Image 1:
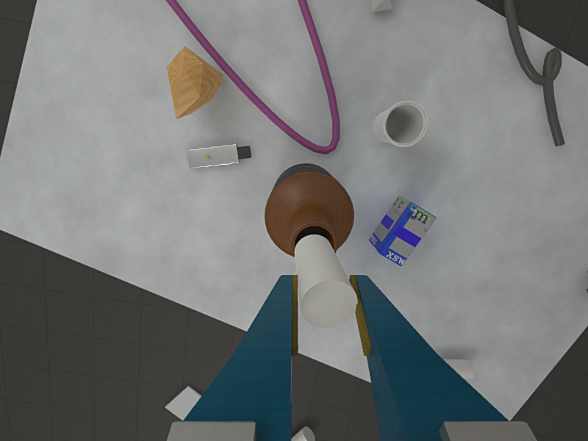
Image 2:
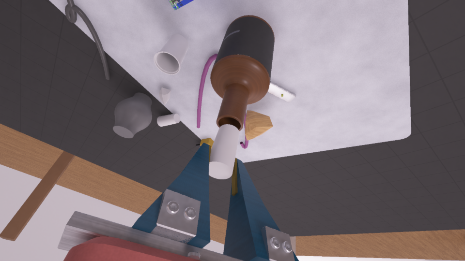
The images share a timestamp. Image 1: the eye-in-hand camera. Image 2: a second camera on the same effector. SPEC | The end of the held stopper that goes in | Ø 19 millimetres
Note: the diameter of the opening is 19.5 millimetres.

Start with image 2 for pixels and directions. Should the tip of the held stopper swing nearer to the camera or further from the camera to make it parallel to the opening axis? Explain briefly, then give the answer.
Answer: Tip at (229, 132)
30 mm back along its center line: (221, 160)
If it were straight, that would be at (221, 163)
The difference has a component of 2.9 px nearer to the camera
At about 0.64 px/mm, that's 2.9 / 0.64 = 4.5 mm
Its rear end leans asin(4.5 / 30) = 9° that way, so its tip points further from the camera
Final answer: nearer
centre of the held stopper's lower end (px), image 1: (313, 251)
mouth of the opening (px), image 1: (314, 244)
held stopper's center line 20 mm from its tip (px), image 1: (320, 274)
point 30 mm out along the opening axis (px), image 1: (318, 270)
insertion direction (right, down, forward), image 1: [0.00, -0.25, 0.97]
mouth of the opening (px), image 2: (229, 124)
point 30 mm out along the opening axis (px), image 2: (222, 154)
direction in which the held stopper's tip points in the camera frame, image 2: [0.18, -0.68, 0.71]
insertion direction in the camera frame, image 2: [0.18, -0.78, 0.60]
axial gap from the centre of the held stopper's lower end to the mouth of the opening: 7.9 mm
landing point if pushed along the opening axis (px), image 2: (230, 124)
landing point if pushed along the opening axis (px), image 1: (312, 245)
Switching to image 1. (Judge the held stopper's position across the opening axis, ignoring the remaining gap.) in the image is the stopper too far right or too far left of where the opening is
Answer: too far left
